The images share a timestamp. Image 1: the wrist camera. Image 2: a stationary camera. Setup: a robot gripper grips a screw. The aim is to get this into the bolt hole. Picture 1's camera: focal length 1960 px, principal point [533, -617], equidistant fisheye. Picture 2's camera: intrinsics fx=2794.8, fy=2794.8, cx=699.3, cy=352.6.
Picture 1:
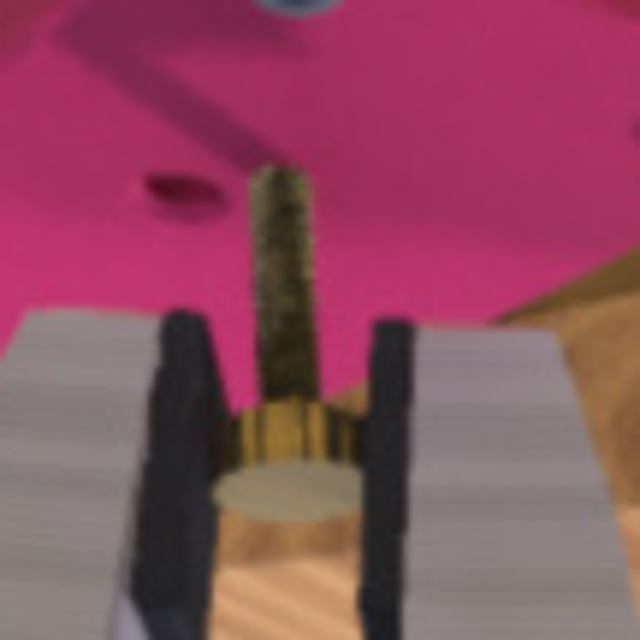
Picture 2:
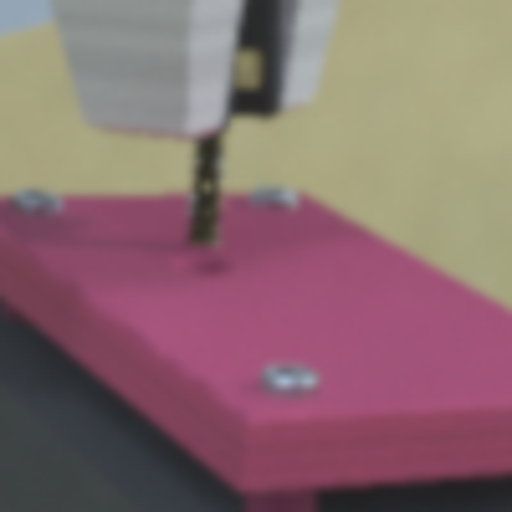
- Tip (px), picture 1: [279, 180]
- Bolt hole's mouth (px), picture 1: [180, 199]
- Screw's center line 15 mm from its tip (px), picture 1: [293, 462]
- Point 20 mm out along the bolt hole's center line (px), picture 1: [139, 578]
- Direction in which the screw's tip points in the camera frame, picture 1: [-0.12, -0.56, 0.82]
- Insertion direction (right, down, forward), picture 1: [0.00, -0.61, 0.79]
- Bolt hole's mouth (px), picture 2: [202, 265]
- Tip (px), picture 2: [202, 244]
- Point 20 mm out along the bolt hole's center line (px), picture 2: [218, 25]
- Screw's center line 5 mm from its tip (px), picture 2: [206, 185]
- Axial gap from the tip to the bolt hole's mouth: 0 mm
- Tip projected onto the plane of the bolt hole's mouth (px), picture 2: [202, 248]
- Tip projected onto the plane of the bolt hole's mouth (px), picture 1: [279, 175]

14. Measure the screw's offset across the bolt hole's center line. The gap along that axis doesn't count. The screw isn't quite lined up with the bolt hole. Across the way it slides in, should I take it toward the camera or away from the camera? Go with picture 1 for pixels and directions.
away

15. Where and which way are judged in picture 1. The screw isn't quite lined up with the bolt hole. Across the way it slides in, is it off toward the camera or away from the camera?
toward

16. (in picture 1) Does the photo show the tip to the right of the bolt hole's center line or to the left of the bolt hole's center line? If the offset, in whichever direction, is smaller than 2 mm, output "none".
Right

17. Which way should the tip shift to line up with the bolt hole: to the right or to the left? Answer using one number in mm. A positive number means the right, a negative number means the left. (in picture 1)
-5

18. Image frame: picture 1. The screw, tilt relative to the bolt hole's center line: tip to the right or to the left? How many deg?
Left, 6°

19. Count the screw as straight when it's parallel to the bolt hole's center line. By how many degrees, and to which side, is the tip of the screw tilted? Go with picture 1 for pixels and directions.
6° to the left

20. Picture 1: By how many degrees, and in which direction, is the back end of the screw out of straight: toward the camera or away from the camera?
4°, toward the camera
